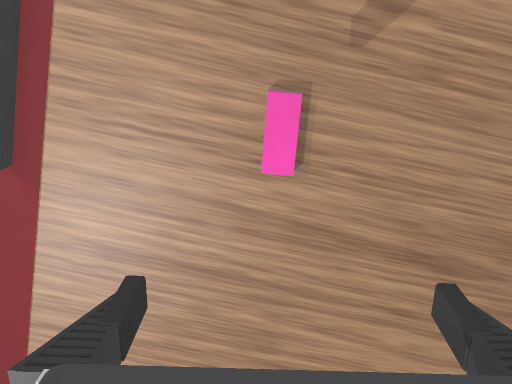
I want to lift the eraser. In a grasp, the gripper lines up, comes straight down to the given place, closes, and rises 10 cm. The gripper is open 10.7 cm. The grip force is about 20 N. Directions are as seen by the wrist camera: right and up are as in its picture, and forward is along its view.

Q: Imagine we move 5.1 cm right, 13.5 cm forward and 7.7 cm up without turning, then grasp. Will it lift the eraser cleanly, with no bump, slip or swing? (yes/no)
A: no

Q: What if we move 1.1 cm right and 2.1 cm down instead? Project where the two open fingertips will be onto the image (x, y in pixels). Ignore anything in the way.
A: [176, 348] and [462, 356]

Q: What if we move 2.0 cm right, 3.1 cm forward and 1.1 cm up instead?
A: [209, 253] and [452, 259]

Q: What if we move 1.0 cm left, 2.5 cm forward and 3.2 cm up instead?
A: [138, 206] and [387, 211]

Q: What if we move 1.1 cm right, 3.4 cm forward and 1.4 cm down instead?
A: [189, 306] and [428, 312]
